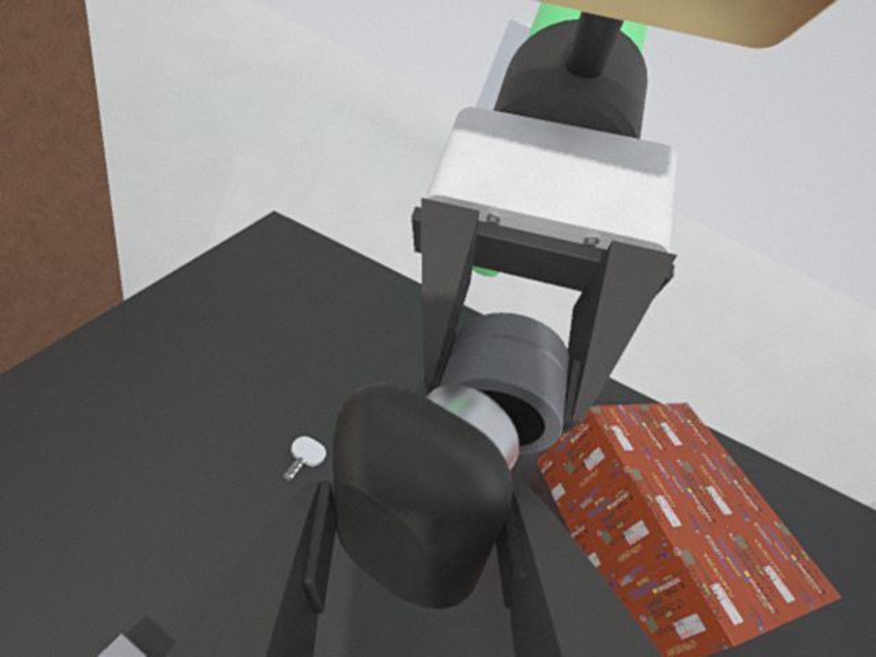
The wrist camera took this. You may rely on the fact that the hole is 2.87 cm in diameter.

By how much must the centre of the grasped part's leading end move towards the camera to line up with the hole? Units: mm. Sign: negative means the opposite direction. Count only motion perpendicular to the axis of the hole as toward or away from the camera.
-10.0

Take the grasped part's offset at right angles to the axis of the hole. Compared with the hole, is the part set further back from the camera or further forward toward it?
Further forward

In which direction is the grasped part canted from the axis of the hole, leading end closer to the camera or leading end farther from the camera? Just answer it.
Farther

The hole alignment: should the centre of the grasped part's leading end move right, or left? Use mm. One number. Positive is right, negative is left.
6.2
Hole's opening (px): (496, 420)
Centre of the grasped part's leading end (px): (471, 427)
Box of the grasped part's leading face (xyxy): [430, 384, 517, 466]
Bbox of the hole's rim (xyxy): [449, 389, 544, 446]
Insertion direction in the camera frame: [0.26, -0.69, 0.67]
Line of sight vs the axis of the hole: 57°
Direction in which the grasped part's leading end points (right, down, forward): [0.55, -0.46, 0.70]
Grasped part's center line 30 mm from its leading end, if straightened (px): (443, 541)
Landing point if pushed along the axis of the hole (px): (479, 395)
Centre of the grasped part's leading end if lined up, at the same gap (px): (489, 451)
